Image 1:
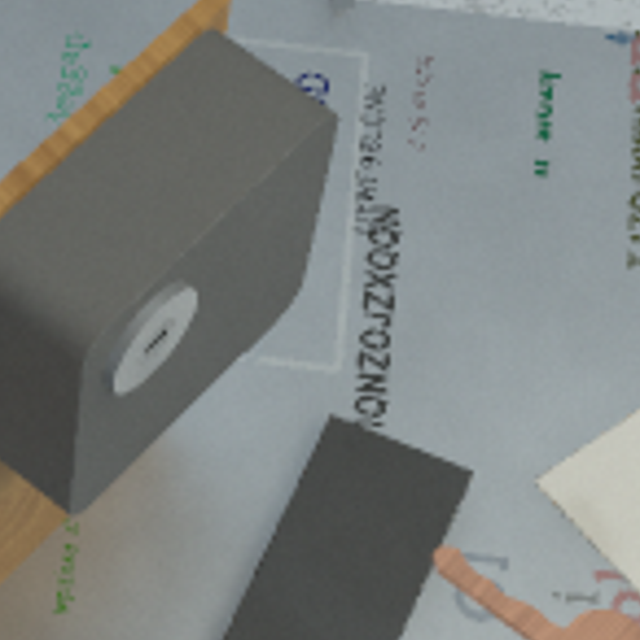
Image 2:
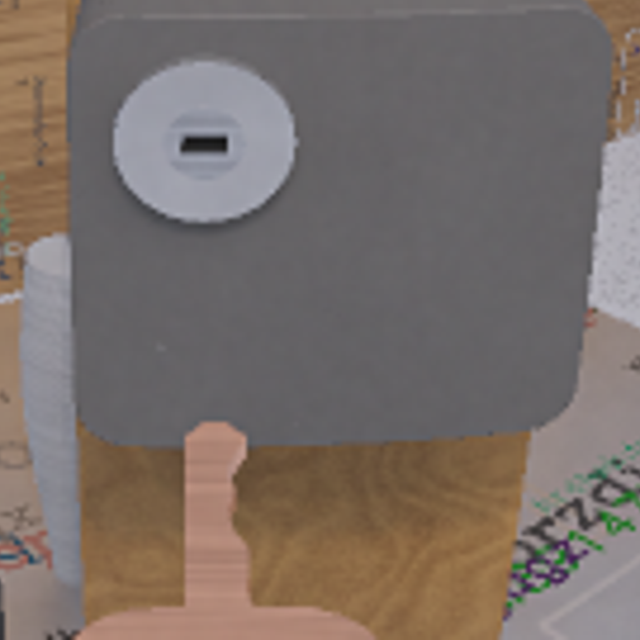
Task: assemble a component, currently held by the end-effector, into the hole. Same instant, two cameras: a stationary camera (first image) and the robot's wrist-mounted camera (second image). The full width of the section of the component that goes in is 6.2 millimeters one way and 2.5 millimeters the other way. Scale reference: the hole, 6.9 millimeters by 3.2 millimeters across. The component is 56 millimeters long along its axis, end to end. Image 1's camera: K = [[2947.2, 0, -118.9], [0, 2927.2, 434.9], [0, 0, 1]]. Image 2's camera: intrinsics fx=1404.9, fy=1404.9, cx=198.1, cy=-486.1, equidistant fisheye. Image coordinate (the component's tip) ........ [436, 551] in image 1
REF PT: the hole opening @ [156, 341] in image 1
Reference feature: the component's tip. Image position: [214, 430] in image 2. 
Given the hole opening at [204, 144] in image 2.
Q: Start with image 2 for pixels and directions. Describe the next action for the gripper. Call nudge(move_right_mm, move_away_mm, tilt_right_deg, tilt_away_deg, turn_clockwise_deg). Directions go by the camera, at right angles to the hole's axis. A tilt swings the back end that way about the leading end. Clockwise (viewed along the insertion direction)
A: nudge(-0.1, 0.3, 0, 0, 0)
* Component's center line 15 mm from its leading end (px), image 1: [496, 596]
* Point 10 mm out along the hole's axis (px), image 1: [192, 369]
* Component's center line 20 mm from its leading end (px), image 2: [219, 552]
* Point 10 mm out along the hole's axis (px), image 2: [205, 172]
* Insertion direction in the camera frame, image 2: [-0.01, 0.01, 1.00]
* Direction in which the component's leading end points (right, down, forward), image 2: [-0.01, 0.02, 1.00]
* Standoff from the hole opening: 73.5 mm
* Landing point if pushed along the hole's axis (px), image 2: [205, 142]
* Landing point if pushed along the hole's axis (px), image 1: [156, 340]
